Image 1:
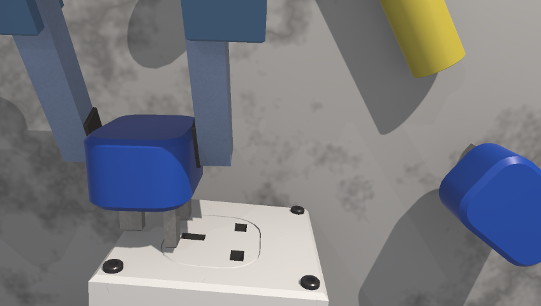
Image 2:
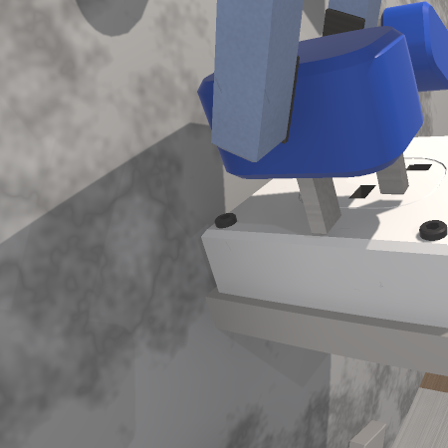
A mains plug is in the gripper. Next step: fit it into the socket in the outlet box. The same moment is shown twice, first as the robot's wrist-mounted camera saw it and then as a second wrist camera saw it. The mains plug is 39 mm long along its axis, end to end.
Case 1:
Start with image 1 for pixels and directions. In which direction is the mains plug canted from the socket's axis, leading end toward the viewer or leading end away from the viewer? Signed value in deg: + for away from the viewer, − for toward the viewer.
-1
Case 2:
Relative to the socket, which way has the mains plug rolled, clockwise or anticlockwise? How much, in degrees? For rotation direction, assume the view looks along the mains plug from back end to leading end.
0°
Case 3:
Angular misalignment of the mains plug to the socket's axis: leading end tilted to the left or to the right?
right
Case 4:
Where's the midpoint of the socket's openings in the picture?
(213, 238)
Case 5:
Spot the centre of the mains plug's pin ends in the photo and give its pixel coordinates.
(153, 229)
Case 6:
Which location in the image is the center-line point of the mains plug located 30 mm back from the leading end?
(149, 150)
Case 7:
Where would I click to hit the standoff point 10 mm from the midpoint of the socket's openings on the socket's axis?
(215, 213)
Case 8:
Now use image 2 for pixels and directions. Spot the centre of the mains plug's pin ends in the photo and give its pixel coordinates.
(340, 209)
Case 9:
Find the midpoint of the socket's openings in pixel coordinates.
(372, 180)
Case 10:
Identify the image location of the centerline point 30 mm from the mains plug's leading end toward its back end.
(308, 90)
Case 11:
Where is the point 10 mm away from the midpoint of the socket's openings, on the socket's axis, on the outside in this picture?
(366, 146)
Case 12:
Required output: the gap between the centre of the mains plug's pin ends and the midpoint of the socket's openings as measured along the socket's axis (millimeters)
2 mm
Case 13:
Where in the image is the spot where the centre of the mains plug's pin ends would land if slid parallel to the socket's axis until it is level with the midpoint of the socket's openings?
(341, 216)
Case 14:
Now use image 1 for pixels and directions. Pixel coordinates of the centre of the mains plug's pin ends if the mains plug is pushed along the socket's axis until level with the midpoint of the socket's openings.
(153, 233)
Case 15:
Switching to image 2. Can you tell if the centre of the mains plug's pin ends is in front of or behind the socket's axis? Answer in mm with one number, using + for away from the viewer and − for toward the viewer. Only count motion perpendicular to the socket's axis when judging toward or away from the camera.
-20
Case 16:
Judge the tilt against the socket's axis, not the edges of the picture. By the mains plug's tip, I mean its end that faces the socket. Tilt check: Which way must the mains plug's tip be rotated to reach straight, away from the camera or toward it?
The tip must be rotated 3° toward the camera.
